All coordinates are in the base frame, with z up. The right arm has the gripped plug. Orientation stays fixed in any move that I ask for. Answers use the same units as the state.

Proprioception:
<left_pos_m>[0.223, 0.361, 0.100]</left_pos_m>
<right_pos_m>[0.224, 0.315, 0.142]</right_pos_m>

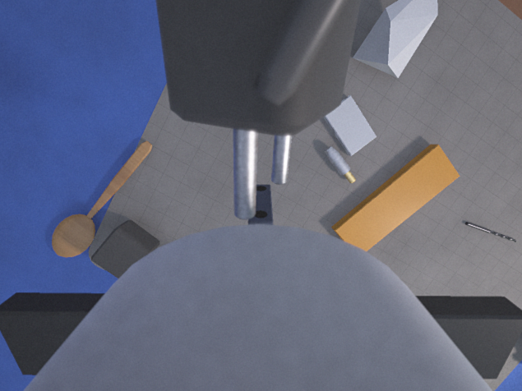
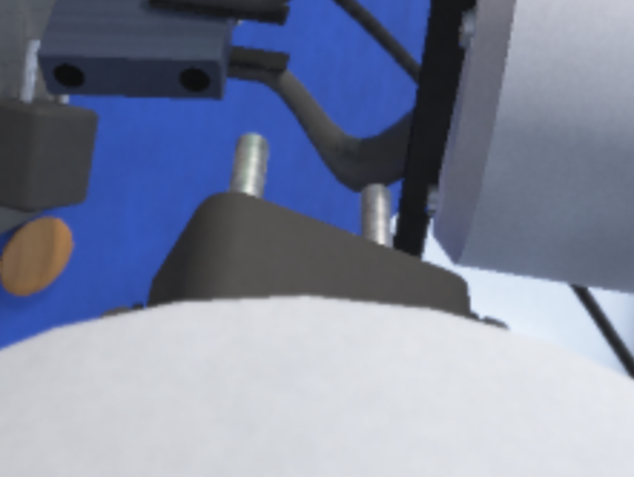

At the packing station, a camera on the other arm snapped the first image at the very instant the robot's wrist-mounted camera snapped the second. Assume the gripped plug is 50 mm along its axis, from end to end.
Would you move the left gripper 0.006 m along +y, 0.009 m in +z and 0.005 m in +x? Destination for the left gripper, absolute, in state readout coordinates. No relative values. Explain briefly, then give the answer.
Now at [0.223, 0.361, 0.100]
Move by [0.005, 0.006, 0.009]
x: 0.223 + 0.005 = 0.228
y: 0.361 + 0.006 = 0.367
z: 0.100 + 0.009 = 0.109
So: [0.228, 0.367, 0.109]
